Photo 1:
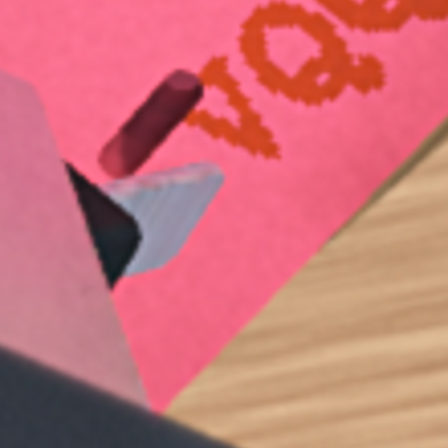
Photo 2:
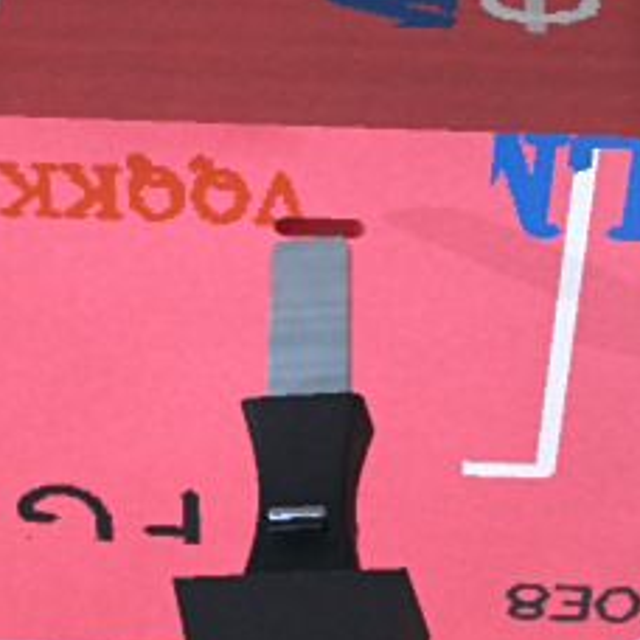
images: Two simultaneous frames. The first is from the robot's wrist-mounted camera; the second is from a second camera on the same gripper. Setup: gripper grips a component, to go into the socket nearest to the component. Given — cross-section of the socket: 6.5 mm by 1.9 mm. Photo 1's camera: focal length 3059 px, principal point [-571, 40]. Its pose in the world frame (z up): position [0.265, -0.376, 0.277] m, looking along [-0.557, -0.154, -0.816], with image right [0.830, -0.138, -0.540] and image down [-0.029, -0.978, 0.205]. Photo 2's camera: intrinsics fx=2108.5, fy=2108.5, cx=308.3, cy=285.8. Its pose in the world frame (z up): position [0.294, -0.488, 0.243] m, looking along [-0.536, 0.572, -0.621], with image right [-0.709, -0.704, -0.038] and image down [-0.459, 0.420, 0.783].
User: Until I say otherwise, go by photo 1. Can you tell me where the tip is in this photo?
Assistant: [193, 212]
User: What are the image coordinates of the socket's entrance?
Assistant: [150, 125]
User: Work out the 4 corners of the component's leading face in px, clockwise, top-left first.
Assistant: [212, 163], [228, 175], [173, 260], [158, 247]
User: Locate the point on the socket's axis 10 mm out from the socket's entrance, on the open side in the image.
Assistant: [95, 202]
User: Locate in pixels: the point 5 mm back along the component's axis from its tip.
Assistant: [133, 226]
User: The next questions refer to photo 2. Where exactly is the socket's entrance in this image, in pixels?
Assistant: [319, 227]
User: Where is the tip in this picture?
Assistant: [310, 241]
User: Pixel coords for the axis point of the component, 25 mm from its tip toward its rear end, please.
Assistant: [306, 595]
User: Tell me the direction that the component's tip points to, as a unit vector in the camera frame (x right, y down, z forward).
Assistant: [0.01, -0.89, 0.45]
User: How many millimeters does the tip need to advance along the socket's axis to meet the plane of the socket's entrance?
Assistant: 5.5 mm
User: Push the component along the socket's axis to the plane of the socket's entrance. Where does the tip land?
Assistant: [313, 189]
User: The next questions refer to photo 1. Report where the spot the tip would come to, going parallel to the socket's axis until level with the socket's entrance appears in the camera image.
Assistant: [219, 169]
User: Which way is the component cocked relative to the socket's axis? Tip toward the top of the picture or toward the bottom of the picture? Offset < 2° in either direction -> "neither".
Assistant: Down
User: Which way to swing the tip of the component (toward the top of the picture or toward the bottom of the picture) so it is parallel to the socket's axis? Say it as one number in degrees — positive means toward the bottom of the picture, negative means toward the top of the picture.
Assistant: -9.8
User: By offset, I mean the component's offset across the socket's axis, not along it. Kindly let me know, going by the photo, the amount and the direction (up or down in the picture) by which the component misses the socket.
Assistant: Down, 1.6 mm
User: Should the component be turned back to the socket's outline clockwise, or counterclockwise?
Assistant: clockwise
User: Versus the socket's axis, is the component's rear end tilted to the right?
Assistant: No
